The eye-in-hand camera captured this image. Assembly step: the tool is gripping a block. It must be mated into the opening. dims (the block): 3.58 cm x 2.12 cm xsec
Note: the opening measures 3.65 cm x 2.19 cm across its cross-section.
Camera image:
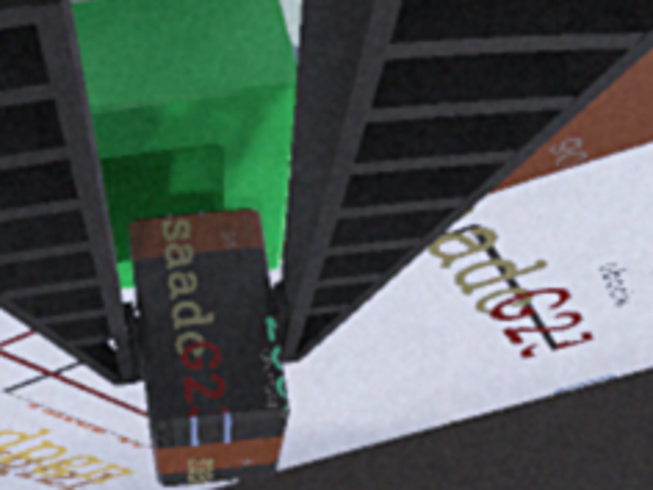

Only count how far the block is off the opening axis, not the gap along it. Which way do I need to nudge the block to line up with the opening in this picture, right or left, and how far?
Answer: Left, 4.3 mm
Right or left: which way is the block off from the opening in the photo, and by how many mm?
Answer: Right, 4.3 mm
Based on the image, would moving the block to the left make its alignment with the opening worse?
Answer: No
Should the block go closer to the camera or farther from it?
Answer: Closer
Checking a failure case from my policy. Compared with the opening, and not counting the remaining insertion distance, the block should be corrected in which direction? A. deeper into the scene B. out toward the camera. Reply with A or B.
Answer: B
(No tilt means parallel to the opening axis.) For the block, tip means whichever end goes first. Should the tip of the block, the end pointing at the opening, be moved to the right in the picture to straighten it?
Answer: No
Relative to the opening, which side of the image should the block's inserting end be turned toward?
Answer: Left
